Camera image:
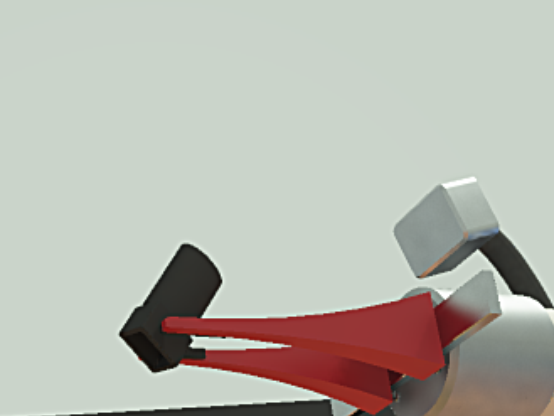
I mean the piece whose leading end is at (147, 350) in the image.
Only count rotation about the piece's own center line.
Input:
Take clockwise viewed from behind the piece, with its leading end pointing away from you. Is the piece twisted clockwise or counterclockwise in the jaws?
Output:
Counterclockwise
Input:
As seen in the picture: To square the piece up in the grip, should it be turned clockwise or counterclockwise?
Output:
Counterclockwise
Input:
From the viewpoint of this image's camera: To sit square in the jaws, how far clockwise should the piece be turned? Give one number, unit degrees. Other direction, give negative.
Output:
-22
